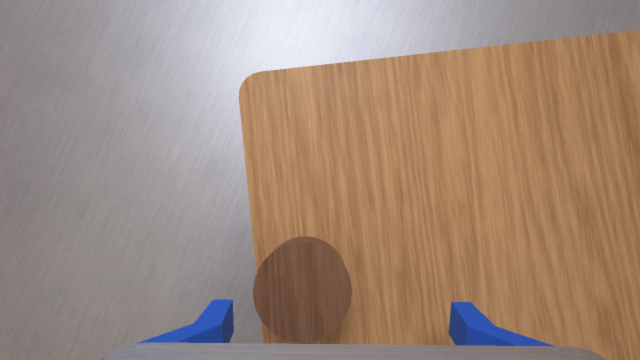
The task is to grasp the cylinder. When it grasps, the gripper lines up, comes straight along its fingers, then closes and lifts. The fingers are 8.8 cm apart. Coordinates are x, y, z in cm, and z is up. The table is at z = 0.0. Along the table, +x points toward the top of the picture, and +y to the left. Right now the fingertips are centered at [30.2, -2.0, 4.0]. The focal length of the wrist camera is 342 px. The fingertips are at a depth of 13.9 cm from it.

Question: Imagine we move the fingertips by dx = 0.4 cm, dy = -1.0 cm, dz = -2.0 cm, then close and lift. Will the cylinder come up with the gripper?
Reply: No
